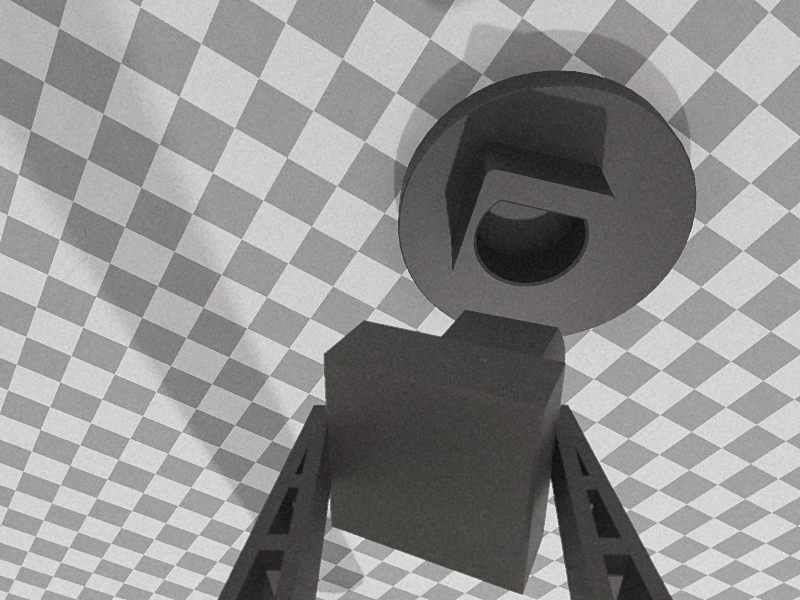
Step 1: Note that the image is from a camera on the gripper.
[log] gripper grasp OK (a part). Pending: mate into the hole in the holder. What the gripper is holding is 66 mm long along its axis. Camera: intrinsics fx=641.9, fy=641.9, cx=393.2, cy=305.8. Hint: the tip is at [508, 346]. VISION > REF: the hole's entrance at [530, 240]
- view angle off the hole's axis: 33 deg
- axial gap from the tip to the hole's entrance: 52.0 mm
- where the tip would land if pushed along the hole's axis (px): [495, 251]
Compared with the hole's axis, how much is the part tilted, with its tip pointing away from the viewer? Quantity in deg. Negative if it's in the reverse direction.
19
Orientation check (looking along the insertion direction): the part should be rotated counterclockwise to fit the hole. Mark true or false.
False
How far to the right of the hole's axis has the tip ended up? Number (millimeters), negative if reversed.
-13.0
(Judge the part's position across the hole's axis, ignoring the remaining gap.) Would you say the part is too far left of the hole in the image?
Yes
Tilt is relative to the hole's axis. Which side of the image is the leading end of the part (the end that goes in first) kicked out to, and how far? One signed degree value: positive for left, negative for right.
-18°
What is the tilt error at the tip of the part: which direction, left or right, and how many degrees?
Right, 18°
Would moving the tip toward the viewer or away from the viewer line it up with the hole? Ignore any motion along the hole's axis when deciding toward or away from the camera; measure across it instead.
toward
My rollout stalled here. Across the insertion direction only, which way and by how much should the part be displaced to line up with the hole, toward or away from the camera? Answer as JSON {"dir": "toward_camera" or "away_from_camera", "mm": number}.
{"dir": "toward_camera", "mm": 1.6}
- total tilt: 26 deg
